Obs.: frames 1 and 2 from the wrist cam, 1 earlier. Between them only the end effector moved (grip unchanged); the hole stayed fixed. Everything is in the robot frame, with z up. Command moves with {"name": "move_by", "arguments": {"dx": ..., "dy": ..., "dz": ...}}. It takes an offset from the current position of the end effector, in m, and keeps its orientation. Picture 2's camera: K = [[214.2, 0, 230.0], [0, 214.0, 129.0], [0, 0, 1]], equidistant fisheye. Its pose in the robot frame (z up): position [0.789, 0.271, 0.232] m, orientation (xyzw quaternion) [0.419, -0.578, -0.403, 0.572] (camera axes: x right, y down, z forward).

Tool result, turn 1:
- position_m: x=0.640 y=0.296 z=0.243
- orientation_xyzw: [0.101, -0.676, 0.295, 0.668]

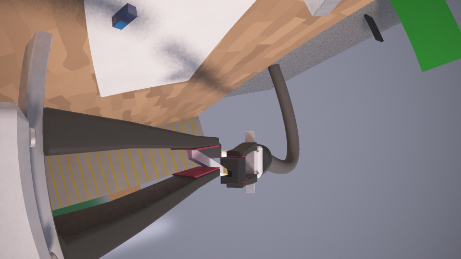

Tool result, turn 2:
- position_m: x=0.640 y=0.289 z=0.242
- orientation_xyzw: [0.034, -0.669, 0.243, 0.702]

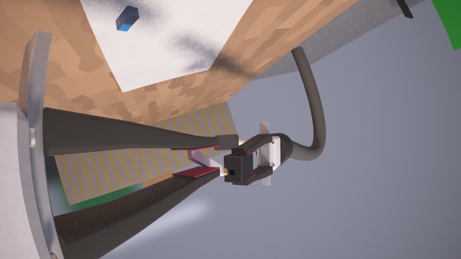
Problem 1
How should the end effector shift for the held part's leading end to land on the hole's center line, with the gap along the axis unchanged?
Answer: {"name": "move_by", "arguments": {"dx": 0.000, "dy": 0.001, "dz": 0.003}}
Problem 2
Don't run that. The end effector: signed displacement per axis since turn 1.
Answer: x=0.000 y=-0.007 z=-0.001
